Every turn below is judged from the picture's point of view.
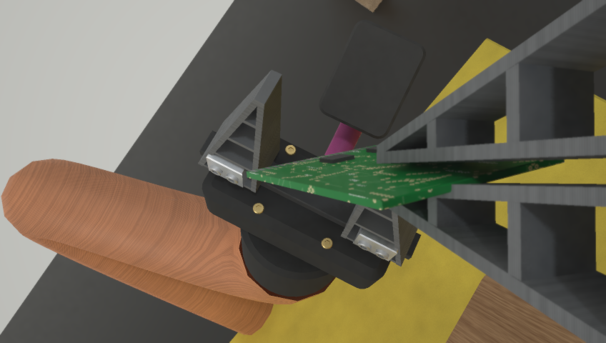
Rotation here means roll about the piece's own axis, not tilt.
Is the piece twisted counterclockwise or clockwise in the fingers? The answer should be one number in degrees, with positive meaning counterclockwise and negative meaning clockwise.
11
